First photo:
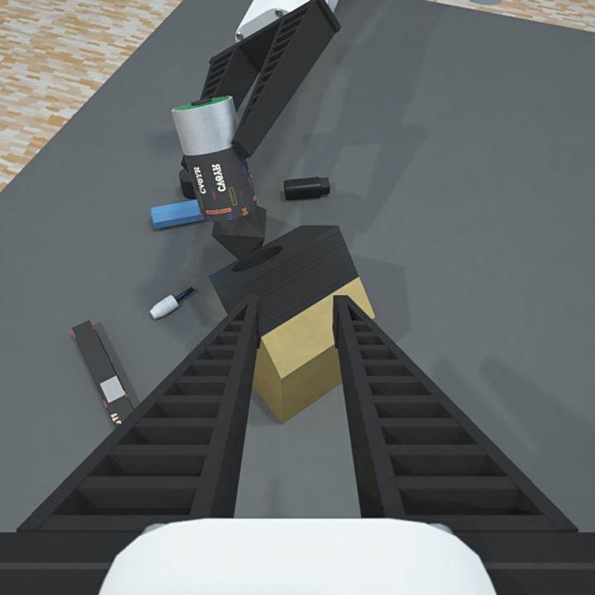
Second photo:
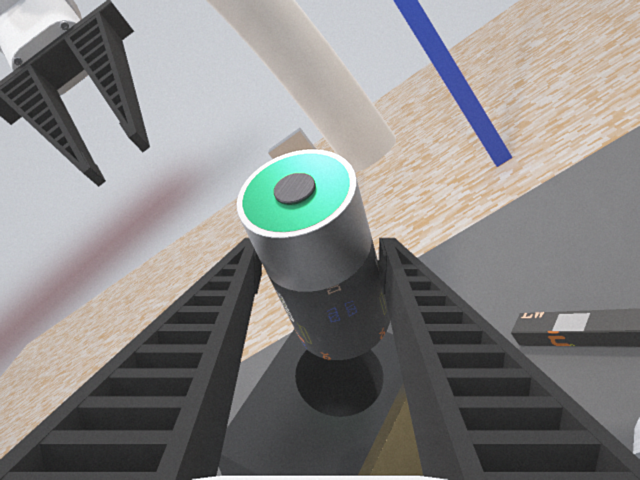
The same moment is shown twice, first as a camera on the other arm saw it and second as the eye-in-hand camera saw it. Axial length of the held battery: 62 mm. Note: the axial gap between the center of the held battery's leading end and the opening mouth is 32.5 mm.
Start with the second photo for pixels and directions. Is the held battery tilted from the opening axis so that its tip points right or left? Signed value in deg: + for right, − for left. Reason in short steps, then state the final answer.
Tip at (343, 317)
50 mm back along its center line: (305, 218)
If it were straight, that would be at (348, 214)
The difference has a component of 42.5 px left
At about 3.59 px/mm, that's 42.5 / 3.59 = 11.8 mm
Its back end leans asin(11.8 / 50) = 14° that way, so its tip points right
So: 14
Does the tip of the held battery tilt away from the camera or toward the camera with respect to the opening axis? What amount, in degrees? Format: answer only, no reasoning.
1° away
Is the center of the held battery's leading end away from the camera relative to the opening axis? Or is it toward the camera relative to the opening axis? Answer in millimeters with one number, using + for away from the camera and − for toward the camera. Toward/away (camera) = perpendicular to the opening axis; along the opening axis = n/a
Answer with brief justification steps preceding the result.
The second photo: tip at (343, 317), opening at (339, 375)
The first photo: tip at (230, 211), opening at (257, 258)
Let g be the gap along the axis, d the offset away from the second photo's camera, and s the offset to the right in the second photo
s ≈ 0.3 mm
In the second photo it looks 19.1 mm out along the axis: 0.49 g + 0.87 d = 19.1
In the first photo it looks 31.2 mm out along the axis: 0.97 g - 0.15 d + 0.16 s = 31.2
Solving: g = 32.7 mm, d = 3.6 mm
So: 3.6
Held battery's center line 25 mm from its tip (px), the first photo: (219, 169)
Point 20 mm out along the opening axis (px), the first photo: (243, 228)
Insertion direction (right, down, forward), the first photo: [0.39, 0.87, 0.32]
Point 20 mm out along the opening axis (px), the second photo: (340, 346)
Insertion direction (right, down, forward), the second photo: [0.00, 0.68, 0.74]
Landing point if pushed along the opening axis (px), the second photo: (340, 366)
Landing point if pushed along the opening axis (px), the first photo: (253, 261)
